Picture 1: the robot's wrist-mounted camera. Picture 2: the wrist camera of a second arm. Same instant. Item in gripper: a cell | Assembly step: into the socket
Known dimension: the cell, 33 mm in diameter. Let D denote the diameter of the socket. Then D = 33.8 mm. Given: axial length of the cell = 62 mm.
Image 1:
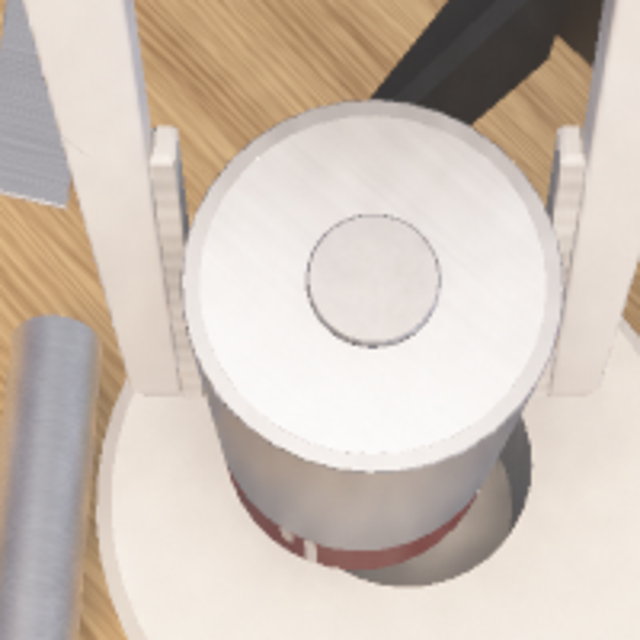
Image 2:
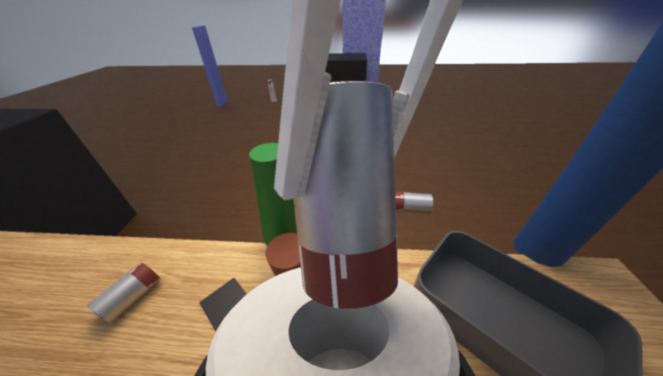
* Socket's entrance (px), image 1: [406, 463]
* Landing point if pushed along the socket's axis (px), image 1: [356, 466]
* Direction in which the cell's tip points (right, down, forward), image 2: [0.08, 0.98, 0.16]
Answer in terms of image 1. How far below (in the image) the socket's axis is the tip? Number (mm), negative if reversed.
+0.5
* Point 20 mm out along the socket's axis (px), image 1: [411, 422]
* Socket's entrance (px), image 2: [338, 324]
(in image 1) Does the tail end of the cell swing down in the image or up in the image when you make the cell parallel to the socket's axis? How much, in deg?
2 degrees up
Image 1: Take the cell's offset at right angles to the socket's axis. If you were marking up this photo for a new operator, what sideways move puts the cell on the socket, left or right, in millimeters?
Right, 6.6 mm
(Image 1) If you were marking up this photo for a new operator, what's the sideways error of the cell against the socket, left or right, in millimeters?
Left, 6.6 mm
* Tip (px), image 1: [356, 439]
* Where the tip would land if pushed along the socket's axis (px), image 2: [350, 313]
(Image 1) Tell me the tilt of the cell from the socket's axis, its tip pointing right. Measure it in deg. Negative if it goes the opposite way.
-1
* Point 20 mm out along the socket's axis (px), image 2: [336, 269]
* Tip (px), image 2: [349, 278]
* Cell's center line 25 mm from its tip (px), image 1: [362, 389]
